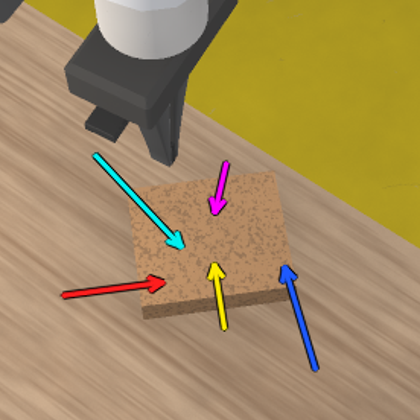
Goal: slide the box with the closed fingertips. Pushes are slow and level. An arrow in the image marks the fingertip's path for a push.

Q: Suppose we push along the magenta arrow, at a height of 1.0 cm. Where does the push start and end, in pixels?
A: From (226, 163) to (215, 212)

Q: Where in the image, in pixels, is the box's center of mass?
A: (209, 244)

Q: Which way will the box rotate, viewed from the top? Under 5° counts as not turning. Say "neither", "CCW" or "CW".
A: neither
